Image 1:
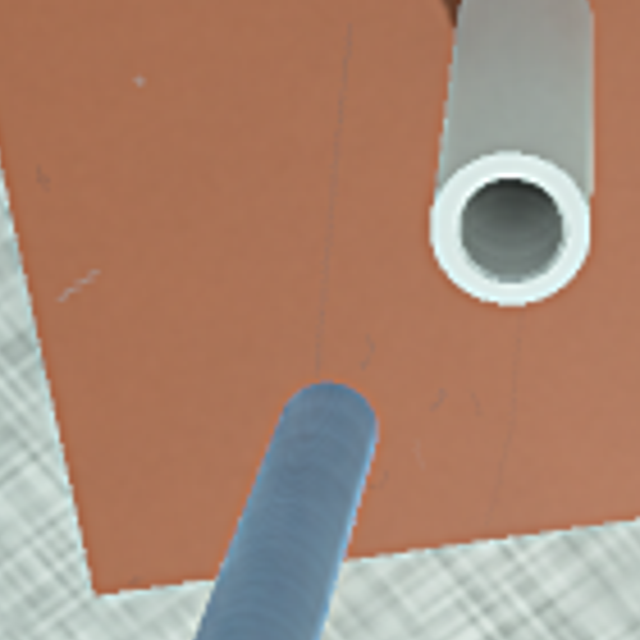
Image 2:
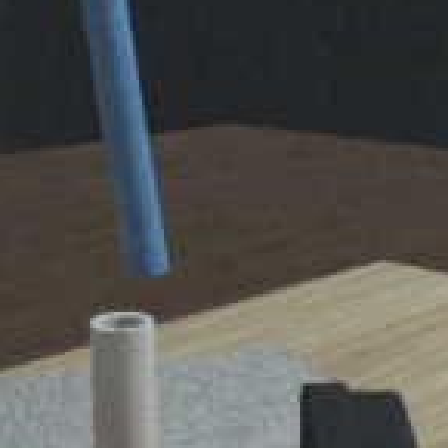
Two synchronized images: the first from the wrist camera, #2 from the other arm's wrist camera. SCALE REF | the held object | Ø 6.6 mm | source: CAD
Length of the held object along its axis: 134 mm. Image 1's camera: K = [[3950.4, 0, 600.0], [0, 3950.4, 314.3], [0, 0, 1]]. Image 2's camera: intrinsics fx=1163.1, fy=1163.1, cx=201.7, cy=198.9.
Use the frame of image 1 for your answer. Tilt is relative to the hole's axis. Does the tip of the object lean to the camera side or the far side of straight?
It leans to the far side, by 8°.
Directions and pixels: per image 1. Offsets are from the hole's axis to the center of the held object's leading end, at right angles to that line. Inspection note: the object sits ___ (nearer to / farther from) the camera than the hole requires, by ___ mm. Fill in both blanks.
Farther from, 11.4 mm
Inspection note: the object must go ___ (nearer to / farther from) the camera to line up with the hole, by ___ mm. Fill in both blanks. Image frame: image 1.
Nearer to, 11.4 mm
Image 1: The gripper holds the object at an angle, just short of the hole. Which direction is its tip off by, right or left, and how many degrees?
Right, 2 degrees
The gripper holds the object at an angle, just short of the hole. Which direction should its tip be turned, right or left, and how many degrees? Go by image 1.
Left, 2 degrees
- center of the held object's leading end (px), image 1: x=328, y=430
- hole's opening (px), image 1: x=510, y=229
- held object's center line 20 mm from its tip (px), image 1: x=302, y=507
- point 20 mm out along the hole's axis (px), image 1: x=503, y=330
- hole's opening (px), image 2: x=121, y=321
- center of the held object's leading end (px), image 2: x=147, y=272
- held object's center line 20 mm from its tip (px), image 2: x=127, y=146
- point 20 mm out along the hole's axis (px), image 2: x=118, y=206
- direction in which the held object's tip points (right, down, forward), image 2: [0.15, 0.98, 0.16]
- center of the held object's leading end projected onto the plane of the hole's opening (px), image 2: x=149, y=348
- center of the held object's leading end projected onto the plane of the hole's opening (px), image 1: x=339, y=363
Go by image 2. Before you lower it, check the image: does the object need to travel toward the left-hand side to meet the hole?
Yes
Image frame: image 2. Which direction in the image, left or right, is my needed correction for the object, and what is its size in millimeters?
Left, 4.4 mm
